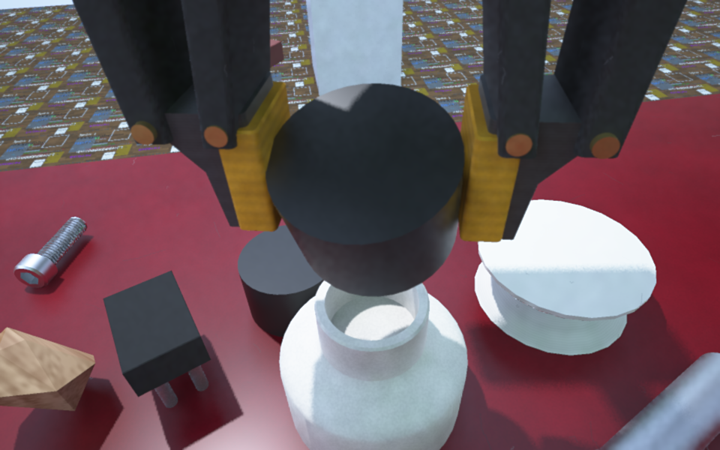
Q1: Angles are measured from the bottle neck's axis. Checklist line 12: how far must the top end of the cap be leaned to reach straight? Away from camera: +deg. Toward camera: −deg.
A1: 20°

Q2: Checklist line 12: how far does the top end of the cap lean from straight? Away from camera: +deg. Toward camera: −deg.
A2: -20°

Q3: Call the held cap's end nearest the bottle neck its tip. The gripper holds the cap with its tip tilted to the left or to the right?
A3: The tip is tilted to the right.

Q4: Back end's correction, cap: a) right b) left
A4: a

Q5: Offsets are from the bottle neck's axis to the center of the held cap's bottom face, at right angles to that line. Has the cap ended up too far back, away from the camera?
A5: No

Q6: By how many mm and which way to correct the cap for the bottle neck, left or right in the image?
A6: 1.8 mm left

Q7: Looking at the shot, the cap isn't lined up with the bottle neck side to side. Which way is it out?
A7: Right
